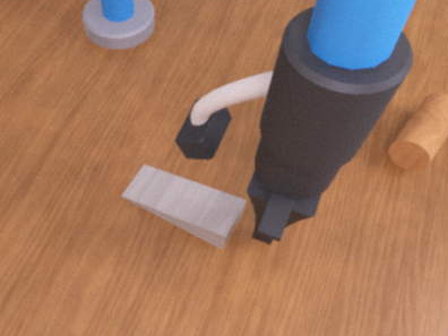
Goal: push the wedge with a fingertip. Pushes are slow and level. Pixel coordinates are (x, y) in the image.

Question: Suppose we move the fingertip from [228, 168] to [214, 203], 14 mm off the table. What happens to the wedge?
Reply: It slides, and turns clockwise by about 15° (seen from above).

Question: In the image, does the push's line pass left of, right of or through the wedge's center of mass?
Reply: Right of it

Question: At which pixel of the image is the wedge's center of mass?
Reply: [195, 207]
